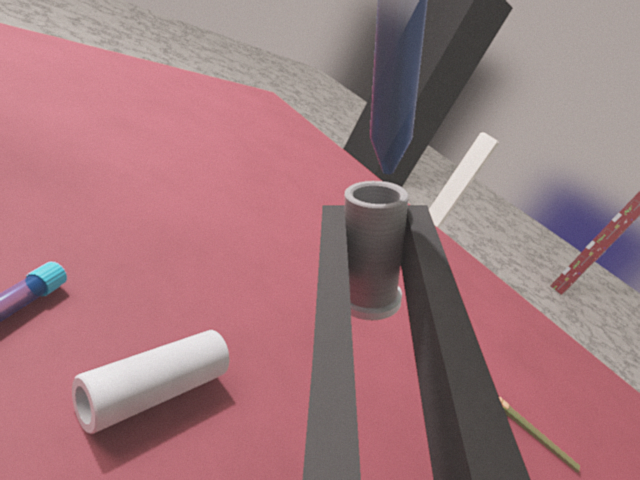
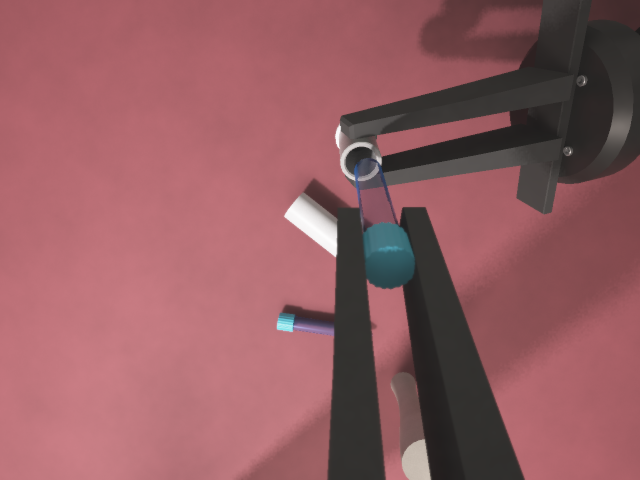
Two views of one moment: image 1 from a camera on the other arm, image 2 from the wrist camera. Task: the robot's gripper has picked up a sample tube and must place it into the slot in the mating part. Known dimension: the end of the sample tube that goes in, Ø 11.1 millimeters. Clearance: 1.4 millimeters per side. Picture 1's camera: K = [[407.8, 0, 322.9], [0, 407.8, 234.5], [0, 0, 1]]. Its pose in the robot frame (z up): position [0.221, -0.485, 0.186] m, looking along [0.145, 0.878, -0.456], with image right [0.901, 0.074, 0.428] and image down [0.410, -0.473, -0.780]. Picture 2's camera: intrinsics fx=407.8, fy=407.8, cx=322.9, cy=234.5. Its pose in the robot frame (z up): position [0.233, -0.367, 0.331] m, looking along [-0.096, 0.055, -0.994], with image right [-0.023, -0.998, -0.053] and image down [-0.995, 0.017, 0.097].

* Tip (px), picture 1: (387, 172)
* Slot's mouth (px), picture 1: (376, 192)
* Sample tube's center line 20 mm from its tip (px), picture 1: (394, 97)
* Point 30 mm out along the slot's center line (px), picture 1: (384, 83)
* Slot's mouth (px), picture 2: (361, 162)
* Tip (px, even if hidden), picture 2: (365, 162)
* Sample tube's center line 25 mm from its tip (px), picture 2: (371, 186)
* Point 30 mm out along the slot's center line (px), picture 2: (366, 190)
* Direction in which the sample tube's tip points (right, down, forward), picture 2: [0.01, -0.51, 0.86]
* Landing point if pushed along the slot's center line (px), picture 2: (364, 156)
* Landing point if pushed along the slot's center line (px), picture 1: (385, 195)
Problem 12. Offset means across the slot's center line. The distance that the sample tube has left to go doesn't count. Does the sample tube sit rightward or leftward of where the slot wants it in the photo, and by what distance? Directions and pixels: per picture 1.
Rightward, 3 mm
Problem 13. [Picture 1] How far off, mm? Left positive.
-3 mm
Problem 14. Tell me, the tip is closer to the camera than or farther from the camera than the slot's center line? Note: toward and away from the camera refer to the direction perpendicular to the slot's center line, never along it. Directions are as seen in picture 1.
Closer
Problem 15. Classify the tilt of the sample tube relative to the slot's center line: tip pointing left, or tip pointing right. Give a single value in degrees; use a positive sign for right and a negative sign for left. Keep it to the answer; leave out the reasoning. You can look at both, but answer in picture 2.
0
